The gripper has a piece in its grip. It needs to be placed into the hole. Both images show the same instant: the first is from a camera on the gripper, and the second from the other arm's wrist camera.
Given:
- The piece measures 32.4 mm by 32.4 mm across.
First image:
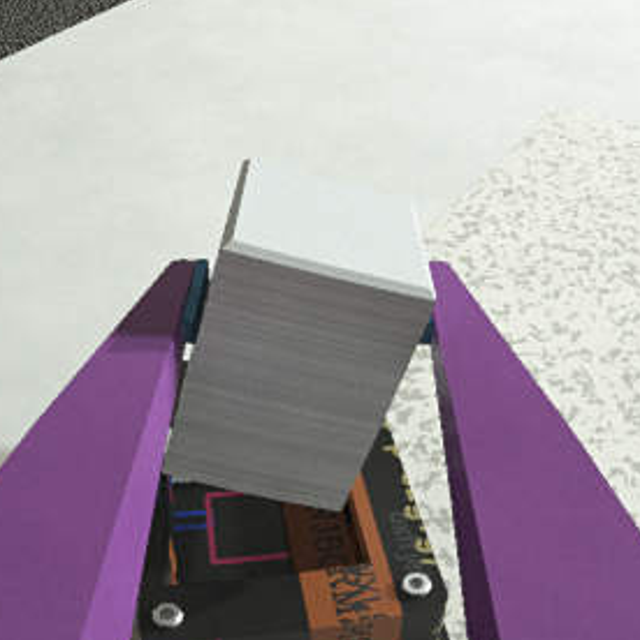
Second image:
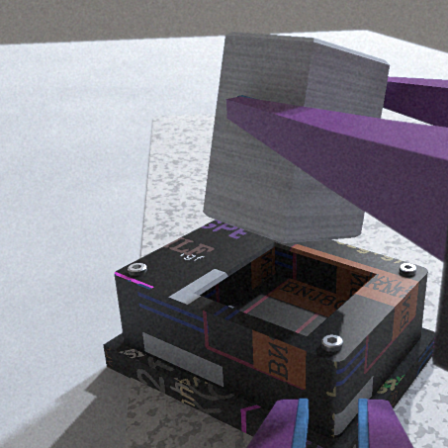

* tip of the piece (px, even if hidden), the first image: [256, 438]
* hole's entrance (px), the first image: [257, 501]
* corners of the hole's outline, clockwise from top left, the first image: [165, 445], [330, 429], [365, 560], [170, 581]
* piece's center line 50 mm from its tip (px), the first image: [330, 225]
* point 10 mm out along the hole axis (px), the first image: [254, 472]
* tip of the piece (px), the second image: [282, 227]
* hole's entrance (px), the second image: [288, 283]
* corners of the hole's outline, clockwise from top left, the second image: [198, 292], [274, 243], [372, 274], [306, 333]
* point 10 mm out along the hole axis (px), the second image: [288, 253]
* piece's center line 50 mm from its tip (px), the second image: [309, 50]
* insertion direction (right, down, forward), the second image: [-0.04, 0.90, 0.43]
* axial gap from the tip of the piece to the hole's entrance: 17.0 mm
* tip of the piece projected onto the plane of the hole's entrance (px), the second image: [283, 278]
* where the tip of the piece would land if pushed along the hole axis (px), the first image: [261, 490]

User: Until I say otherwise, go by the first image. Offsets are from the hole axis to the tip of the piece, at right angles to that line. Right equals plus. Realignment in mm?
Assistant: -1.1 mm

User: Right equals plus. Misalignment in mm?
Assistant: 1.1 mm

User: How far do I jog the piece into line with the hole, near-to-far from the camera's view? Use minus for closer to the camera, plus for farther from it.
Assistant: -2.9 mm

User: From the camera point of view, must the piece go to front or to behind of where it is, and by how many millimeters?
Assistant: To front, 2.9 mm

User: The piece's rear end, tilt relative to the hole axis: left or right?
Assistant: right

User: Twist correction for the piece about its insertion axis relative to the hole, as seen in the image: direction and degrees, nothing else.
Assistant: counterclockwise 10°

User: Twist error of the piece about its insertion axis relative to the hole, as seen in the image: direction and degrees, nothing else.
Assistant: clockwise 10°

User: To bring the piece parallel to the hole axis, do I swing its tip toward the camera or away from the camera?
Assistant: away

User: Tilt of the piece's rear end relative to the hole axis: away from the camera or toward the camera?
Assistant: away

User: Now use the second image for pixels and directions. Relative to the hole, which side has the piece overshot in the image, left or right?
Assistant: Left

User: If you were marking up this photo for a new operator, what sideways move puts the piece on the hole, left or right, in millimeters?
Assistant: Right, 1.7 mm
